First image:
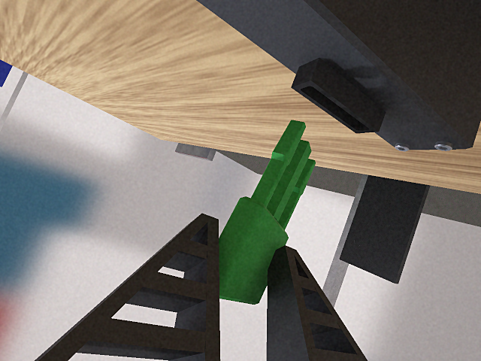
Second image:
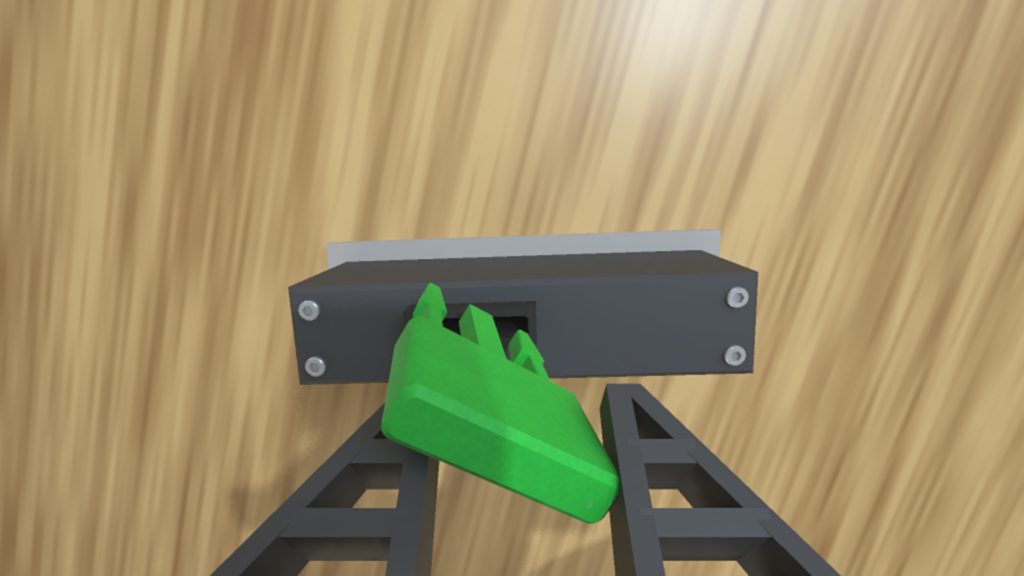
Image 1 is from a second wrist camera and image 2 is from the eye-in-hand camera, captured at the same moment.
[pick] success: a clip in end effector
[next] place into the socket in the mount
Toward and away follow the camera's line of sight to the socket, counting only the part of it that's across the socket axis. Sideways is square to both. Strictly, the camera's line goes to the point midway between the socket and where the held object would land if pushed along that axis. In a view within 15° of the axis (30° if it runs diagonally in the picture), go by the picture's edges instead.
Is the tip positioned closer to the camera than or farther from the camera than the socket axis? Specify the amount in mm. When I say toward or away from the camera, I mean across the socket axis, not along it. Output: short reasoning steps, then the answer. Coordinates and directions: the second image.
The second image: tip at (475, 317), socket at (470, 328)
The first image: tip at (304, 143), socket at (336, 110)
Let g be the gap along the axis, d the offset away from the second image's camera, and s the offset to the right in the second image
s ≈ 0.2 mm
In the second image it looks -2.3 mm out along the axis: 0.29 g + 0.96 d = -2.3
In the first image it looks 12.0 mm out along the axis: 0.91 g - 0.19 d - 0.38 s = 12.0
Solving: g = 12.0 mm, d = -6.0 mm
=> 6.0 mm closer
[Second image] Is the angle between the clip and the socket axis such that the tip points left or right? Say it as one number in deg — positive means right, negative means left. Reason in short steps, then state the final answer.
Tip at (475, 317)
30 mm back along its center line: (491, 385)
If it were straight, that would be at (455, 369)
The difference has a component of 39.7 px right
At about 6.78 px/mm, that's 39.7 / 6.78 = 5.9 mm
Its rear end leans asin(5.9 / 30) = 11° that way, so its tip points left
=> -11
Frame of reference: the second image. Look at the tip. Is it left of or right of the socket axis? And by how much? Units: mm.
0.2 mm right
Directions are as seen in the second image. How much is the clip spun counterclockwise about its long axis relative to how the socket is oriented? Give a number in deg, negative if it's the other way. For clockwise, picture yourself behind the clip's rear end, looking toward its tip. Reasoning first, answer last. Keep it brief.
Across its tip, its midline runs from (424, 291) to (523, 342)
Matched to the socket, that would run from (417, 322) to (531, 313)
So it's rolled about 33° clockwise
=> -33
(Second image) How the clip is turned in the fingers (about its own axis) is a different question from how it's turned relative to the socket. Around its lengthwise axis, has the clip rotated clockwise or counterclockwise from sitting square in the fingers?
clockwise
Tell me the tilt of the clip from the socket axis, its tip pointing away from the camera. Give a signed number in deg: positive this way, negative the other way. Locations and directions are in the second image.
-1
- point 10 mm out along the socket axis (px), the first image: (325, 140)
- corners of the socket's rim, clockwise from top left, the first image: (299, 89), (311, 85), (370, 129), (357, 130)
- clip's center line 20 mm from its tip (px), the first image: (277, 199)
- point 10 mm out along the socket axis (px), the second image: (465, 341)
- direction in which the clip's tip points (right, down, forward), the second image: [-0.15, -0.27, 0.95]
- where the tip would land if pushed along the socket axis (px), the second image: (480, 304)
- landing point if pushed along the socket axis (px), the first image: (317, 108)
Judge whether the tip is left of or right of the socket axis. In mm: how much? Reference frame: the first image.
5.5 mm left
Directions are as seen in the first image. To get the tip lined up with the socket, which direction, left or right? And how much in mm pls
5.5 mm right
